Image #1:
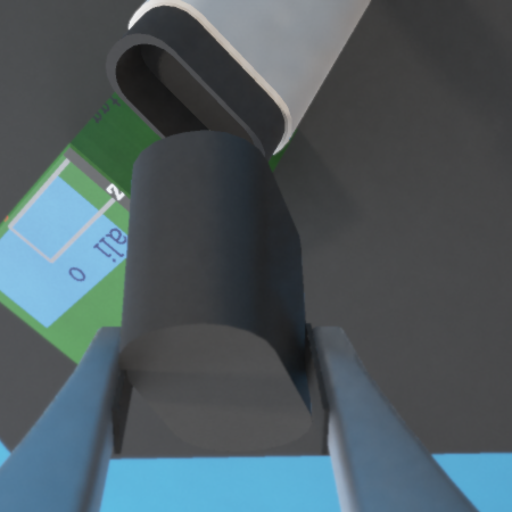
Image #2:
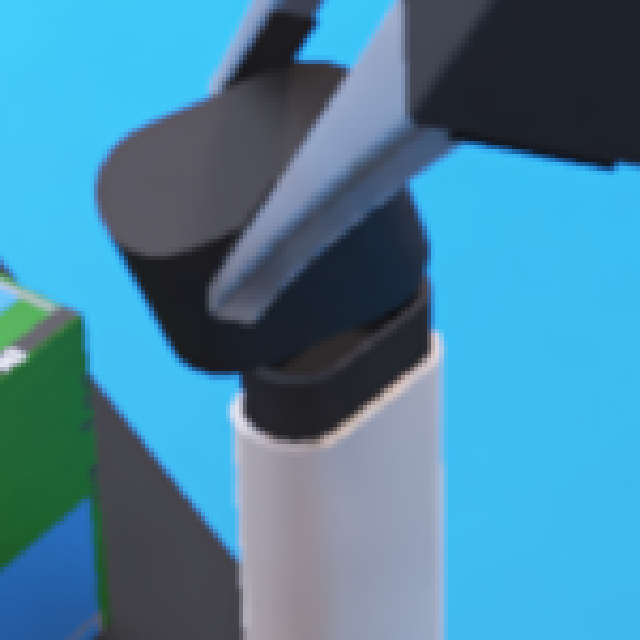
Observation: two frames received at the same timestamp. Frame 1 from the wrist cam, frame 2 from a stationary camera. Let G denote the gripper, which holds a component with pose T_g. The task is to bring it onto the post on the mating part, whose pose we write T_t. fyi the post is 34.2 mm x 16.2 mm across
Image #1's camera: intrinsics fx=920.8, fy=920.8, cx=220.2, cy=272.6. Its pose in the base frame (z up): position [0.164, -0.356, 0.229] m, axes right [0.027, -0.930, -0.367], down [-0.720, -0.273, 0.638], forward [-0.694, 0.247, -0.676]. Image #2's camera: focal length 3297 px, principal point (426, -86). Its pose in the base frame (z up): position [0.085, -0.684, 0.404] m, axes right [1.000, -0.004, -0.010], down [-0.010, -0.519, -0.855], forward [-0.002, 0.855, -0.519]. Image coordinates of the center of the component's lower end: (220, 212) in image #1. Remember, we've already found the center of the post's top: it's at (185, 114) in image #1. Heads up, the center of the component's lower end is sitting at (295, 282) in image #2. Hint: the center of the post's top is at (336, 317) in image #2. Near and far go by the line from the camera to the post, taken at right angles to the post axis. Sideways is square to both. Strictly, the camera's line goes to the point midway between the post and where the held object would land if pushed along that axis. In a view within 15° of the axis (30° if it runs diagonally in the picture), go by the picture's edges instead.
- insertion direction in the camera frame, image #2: [0.01, 0.85, 0.52]
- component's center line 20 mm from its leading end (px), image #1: (220, 314)
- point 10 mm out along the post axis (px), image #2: (334, 262)

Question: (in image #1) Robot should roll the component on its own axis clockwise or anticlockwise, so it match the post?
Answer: anticlockwise
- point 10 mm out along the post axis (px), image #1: (162, 145)

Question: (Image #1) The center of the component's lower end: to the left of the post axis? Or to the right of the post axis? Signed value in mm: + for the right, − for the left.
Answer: 14

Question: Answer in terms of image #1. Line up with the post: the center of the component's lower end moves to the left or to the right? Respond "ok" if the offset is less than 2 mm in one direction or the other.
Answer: left
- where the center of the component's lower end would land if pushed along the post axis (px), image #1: (255, 156)
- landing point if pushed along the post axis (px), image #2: (299, 375)
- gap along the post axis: 17 mm

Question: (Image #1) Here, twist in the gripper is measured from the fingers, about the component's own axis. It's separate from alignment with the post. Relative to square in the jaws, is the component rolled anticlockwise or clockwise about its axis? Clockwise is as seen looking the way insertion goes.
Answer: anticlockwise
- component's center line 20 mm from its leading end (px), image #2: (261, 209)

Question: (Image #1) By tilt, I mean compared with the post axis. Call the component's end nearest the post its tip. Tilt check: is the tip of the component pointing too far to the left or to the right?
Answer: left

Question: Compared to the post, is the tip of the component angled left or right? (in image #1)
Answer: Left.

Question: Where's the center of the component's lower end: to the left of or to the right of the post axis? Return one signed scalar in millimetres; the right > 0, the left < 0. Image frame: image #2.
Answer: -6
